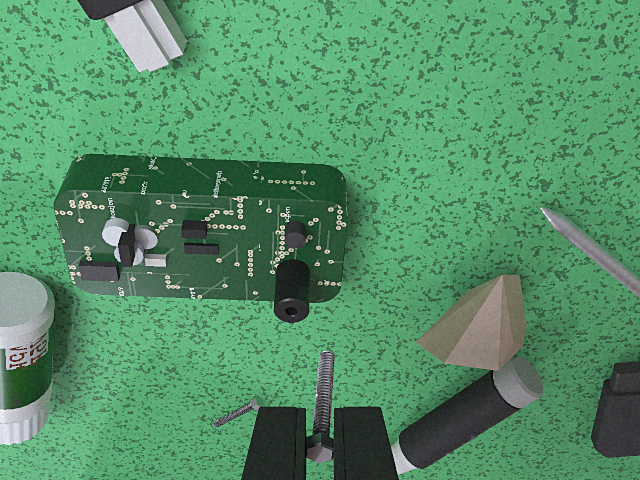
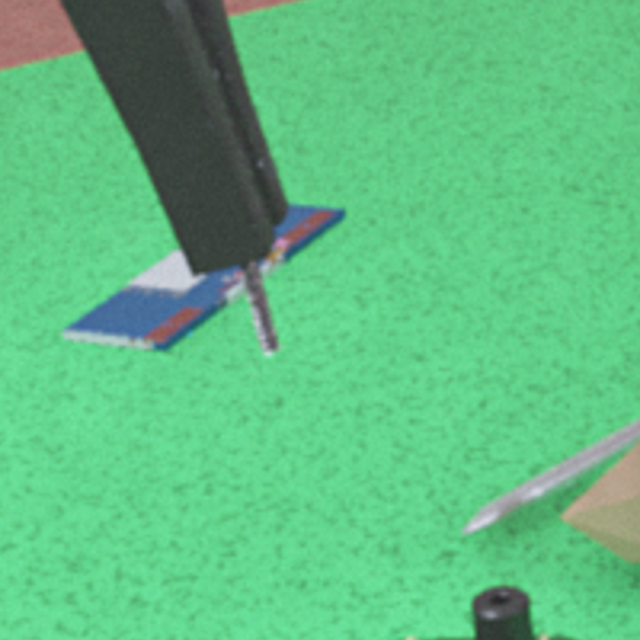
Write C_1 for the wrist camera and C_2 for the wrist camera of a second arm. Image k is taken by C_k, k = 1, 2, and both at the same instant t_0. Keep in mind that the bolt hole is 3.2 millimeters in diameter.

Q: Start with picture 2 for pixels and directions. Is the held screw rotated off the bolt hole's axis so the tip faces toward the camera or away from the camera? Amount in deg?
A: away, 3°
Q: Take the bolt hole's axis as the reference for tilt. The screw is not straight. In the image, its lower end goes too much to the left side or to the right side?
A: right
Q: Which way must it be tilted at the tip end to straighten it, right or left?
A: left
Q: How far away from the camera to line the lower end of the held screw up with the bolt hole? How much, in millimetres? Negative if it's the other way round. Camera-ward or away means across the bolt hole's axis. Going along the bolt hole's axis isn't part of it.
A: -14
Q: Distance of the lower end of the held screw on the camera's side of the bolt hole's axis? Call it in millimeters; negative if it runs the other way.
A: -14
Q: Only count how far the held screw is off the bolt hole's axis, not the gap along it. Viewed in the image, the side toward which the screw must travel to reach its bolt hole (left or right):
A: Right
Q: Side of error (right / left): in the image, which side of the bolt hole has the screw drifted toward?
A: Left
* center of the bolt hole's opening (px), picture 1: [291, 311]
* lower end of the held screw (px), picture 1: [327, 355]
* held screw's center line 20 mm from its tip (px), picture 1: [320, 442]
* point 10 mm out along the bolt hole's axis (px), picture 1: [290, 341]
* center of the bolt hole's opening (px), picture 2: [500, 598]
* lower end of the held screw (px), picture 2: [271, 349]
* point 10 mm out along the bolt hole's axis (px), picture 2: [494, 542]
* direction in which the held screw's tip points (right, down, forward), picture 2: [0.15, 0.85, 0.51]
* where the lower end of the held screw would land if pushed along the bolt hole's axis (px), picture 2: [307, 579]
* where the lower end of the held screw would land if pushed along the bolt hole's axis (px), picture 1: [325, 220]
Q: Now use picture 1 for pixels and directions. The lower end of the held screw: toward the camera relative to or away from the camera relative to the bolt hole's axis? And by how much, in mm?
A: toward, 31 mm
